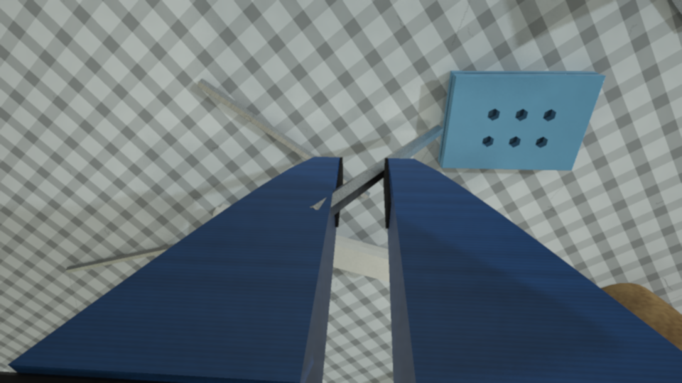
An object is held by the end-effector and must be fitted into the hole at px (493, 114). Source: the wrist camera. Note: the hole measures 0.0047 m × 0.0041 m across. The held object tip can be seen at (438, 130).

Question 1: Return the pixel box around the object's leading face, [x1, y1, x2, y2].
[433, 124, 443, 135]
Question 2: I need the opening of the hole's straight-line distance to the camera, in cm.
14.5 cm
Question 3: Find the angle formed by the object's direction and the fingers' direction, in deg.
30
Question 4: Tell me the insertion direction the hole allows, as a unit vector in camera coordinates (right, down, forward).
[0.07, -0.50, 0.86]
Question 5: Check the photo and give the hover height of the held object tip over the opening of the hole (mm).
4.4
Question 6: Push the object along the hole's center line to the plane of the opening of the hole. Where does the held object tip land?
(436, 126)
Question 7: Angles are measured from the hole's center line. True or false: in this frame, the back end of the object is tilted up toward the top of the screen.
True
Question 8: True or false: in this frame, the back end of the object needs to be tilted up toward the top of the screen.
False
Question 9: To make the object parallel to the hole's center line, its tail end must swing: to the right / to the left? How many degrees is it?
25° right
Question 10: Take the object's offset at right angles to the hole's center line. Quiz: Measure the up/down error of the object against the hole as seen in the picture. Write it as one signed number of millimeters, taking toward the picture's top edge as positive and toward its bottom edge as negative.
-4.9 mm
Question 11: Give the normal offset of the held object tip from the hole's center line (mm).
21.0
